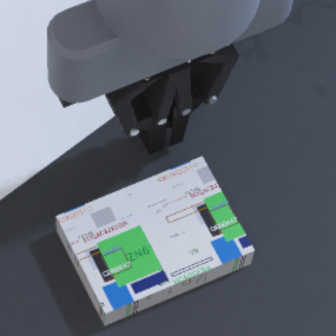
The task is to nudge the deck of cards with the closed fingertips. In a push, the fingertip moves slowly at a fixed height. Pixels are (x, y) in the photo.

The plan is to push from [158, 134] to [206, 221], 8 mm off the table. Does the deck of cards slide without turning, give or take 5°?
No
